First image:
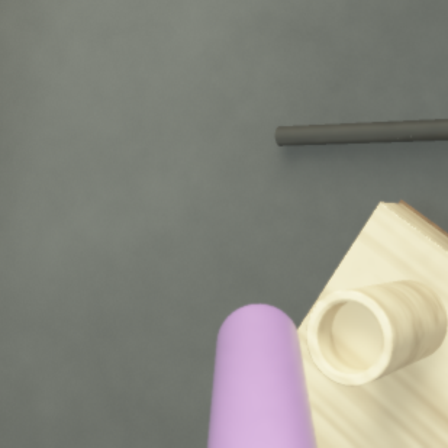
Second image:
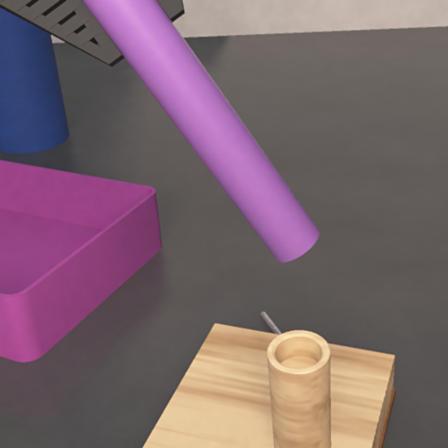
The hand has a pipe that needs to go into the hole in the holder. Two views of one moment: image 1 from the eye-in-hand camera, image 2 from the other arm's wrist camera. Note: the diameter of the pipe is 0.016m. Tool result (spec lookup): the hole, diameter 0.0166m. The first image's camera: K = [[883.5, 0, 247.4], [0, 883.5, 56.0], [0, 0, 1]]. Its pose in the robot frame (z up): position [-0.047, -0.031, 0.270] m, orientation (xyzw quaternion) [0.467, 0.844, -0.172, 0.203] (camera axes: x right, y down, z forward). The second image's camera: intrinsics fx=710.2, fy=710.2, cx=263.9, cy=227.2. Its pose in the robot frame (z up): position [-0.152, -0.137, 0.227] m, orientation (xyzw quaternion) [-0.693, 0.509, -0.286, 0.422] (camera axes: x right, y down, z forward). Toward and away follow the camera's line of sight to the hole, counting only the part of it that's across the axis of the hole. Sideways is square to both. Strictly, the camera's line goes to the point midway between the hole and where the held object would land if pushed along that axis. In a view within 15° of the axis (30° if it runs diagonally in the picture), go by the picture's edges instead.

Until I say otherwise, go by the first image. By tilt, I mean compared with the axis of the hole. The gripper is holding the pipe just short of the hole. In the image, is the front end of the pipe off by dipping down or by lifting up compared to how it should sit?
up
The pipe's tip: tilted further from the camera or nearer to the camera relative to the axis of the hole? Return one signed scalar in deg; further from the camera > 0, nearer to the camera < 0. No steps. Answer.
23
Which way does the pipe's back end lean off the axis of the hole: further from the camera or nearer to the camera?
nearer
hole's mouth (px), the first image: (347, 338)
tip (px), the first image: (258, 344)
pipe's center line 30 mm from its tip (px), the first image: (261, 415)
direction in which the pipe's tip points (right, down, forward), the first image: [0.00, -0.05, 1.00]
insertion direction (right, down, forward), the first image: [0.47, 0.17, 0.87]
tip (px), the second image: (297, 244)
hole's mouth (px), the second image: (298, 350)
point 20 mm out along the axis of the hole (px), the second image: (296, 305)
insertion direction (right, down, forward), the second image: [0.06, 0.84, 0.54]
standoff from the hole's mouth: 47.2 mm
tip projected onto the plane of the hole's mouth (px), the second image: (301, 357)
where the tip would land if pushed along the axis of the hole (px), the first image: (348, 321)
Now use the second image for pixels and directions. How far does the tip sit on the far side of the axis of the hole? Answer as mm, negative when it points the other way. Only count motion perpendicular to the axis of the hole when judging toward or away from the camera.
-3.7
